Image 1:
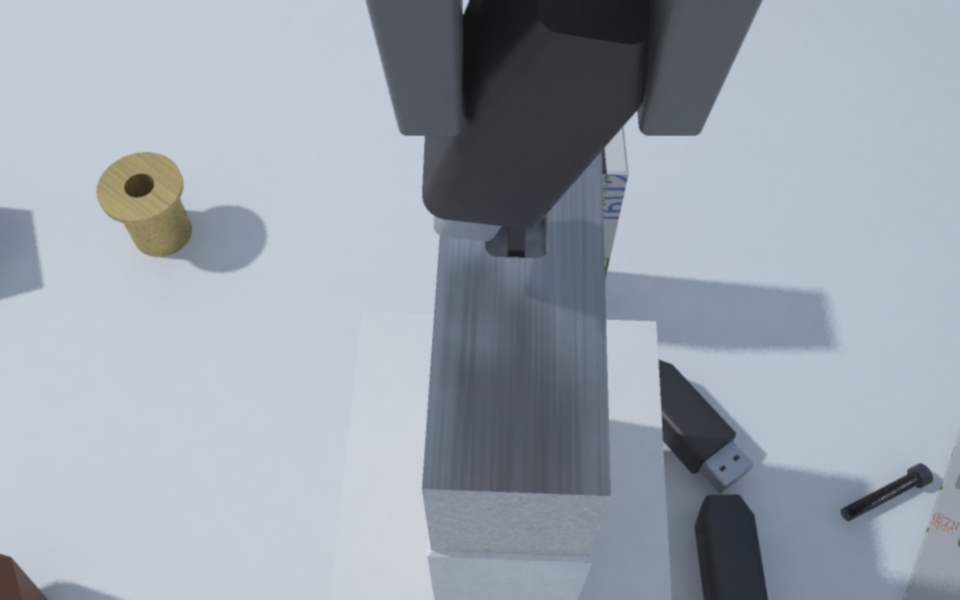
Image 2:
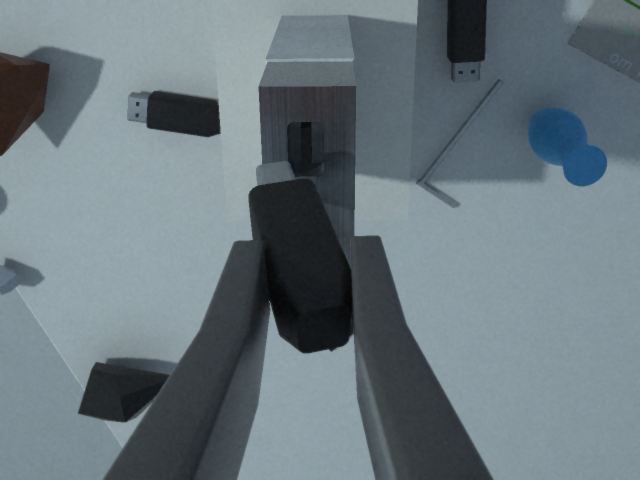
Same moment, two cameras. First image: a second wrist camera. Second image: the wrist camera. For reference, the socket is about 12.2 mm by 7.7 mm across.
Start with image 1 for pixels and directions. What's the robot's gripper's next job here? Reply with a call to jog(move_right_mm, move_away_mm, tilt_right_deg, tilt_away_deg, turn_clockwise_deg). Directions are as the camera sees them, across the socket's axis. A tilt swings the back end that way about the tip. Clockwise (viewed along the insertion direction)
jog(6.2, 4.1, -14, 13, 2)
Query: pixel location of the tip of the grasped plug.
(465,191)
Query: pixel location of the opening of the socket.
(517,215)
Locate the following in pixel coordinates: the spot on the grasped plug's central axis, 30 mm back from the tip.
(546,58)
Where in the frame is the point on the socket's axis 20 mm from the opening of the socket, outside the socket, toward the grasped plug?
(524,107)
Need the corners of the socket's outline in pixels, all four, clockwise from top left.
(487,174), (549,176), (548,258), (484,256)
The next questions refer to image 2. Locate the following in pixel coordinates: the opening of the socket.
(305,149)
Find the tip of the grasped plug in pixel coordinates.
(274,186)
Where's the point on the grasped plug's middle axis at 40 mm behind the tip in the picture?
(322,324)
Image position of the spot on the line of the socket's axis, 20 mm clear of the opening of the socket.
(302,184)
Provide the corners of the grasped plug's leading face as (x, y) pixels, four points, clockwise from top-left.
(255,164), (289,159), (292,206), (259,211)
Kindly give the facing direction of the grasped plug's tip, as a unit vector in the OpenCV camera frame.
[-0.25, -0.60, 0.76]
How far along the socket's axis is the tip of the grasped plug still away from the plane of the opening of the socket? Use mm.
10 mm
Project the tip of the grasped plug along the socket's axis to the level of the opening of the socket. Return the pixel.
(277,168)
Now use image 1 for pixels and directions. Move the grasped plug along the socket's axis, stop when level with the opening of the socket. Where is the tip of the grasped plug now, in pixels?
(466,242)
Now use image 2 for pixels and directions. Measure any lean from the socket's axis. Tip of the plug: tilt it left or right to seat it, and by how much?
Right by 16.0°
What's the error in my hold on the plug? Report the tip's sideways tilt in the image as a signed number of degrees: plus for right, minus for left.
-16.0°
